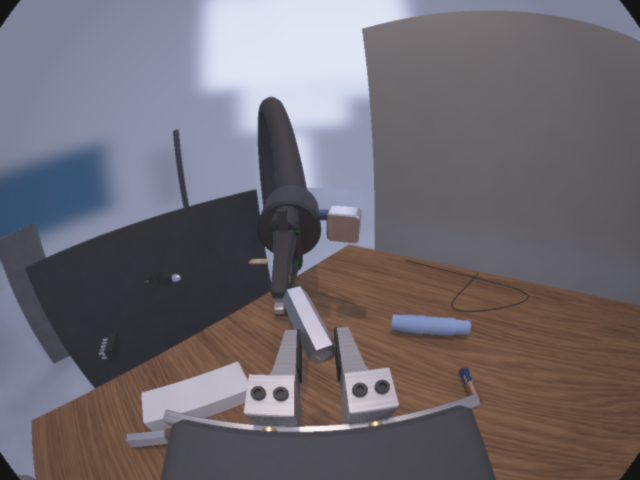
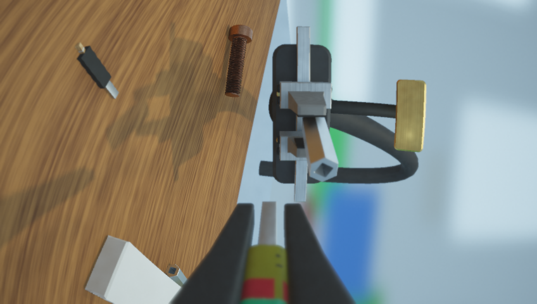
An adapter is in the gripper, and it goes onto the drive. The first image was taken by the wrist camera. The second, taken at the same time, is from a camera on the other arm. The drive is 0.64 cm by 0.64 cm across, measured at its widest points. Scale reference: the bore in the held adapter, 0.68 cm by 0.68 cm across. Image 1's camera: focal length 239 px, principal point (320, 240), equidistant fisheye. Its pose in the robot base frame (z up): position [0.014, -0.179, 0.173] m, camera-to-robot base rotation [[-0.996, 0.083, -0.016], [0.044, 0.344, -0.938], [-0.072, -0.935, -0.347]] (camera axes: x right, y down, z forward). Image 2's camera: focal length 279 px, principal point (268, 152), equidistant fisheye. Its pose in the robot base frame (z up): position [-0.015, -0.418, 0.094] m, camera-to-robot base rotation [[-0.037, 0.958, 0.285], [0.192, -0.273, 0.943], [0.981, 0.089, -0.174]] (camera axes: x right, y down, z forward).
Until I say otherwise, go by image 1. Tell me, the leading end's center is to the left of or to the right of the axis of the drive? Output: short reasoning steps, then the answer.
Leading end at (294, 296), drive at (279, 311)
Gap along the axis ≈ 11.5 mm
Pushed straight on, it lands at (294, 283)
Its miss has a component of 13.4 px right
Scale that way ≈ 1.54 px/mm
Offset = 13.4 / 1.54 = 8.7 mm
Answer: right

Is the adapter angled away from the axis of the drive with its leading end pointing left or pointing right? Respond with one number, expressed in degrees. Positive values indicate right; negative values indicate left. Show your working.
Leading end at (294, 296)
30 mm back along its center line: (313, 334)
If it were straight, that would be at (292, 337)
The difference has a component of 20.4 px right
At about 2.06 px/mm, that's 20.4 / 2.06 = 9.9 mm
Its rear end leans asin(9.9 / 30) = 19° that way, so its leading end points left
Answer: -19

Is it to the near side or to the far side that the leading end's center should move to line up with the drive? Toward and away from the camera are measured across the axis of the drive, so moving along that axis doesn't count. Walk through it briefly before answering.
Image 1: leading end at (294, 296), drive at (279, 311)
Image 2: leading end at (323, 170), drive at (269, 206)
Let g be the gap along the axis, d the offset away from image 1's camera, and s the offset to the right in image 1
s ≈ 8.7 mm
In image 1 it looks -9.9 mm out along the axis: 0.73 g + 0.68 d - 0.02 s = -9.9
In image 2 it looks 24.4 mm across the axis (right is positive): -0.98 d - 0.21 s = 24.4
Solving: g = 11.6 mm, d = -26.8 mm
Answer: far side

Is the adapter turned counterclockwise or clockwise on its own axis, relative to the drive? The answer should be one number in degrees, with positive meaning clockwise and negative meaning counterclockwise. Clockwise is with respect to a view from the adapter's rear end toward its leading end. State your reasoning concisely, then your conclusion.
Across its leading end, its midline runs from (285, 302) to (303, 289)
Matched to the drive, that would run from (283, 299) to (305, 293)
So it's rolled about 29° counterclockwise
Answer: -29

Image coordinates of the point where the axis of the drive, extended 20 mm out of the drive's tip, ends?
(277, 334)

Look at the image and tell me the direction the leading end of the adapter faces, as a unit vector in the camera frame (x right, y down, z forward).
[-0.39, -0.46, 0.80]

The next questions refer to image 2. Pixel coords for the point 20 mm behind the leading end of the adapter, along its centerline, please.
(318, 145)

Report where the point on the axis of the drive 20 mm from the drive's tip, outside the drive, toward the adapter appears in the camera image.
(270, 188)

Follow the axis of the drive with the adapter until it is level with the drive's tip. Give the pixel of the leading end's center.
(328, 179)
